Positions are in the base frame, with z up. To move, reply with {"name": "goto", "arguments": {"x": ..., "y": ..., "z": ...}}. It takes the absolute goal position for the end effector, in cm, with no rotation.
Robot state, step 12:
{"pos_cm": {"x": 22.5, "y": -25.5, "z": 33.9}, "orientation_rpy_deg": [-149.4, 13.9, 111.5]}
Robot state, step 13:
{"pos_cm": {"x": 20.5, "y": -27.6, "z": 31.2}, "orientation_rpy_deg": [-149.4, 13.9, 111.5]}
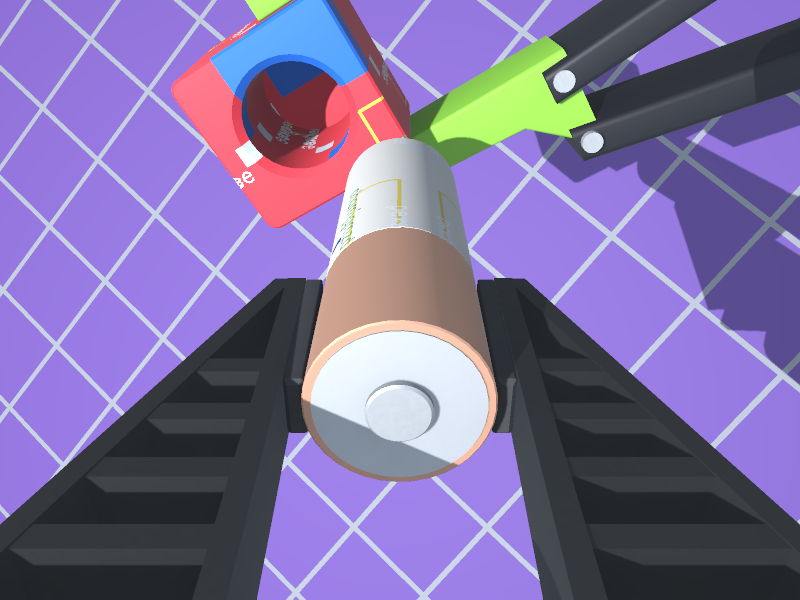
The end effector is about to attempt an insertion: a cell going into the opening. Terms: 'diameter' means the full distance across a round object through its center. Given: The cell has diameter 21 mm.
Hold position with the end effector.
{"name": "goto", "arguments": {"x": 20.5, "y": -27.6, "z": 31.2}}
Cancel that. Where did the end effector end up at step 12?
{"x": 22.5, "y": -25.5, "z": 33.9}
